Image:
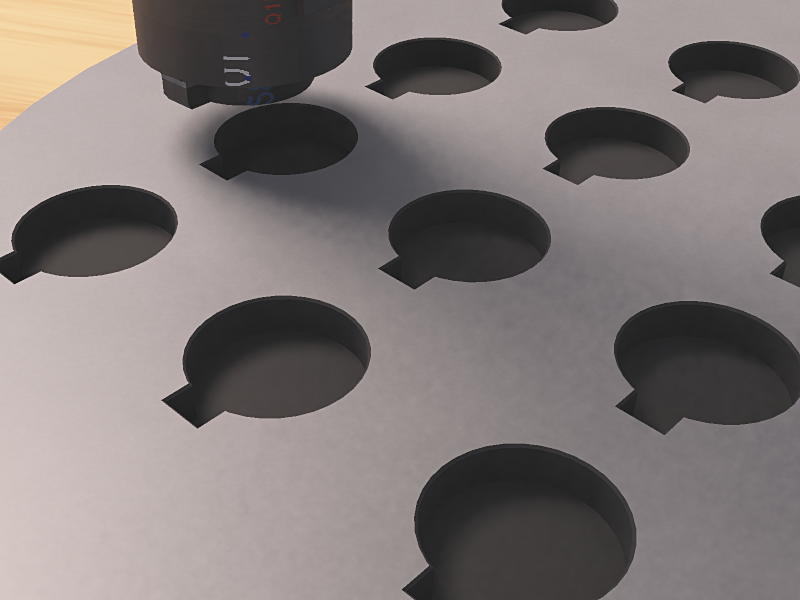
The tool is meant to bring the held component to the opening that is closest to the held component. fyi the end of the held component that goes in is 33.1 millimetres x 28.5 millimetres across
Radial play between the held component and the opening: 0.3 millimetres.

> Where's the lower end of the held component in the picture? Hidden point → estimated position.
(247, 77)
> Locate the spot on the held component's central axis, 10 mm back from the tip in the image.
(245, 31)
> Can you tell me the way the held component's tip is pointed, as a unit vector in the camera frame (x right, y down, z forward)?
[-0.02, 0.82, 0.58]
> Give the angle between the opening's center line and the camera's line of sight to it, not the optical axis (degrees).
60°
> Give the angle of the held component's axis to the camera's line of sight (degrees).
66°
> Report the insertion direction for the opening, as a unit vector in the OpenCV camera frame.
[-0.01, 0.79, 0.62]
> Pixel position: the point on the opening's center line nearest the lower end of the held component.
(283, 92)
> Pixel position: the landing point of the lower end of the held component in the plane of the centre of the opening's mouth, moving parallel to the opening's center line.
(251, 121)
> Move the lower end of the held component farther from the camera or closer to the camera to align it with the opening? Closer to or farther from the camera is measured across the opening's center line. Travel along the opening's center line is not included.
closer
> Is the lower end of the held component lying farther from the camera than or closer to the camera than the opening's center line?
farther
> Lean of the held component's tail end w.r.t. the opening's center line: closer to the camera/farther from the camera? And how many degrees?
farther, 3°
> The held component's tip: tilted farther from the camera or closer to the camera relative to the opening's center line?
closer
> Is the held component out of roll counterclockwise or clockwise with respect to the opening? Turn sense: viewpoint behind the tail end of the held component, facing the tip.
counterclockwise
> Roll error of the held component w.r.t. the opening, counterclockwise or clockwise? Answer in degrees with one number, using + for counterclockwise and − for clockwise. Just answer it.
2
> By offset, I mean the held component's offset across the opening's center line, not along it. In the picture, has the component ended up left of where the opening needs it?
Yes
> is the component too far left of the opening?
yes
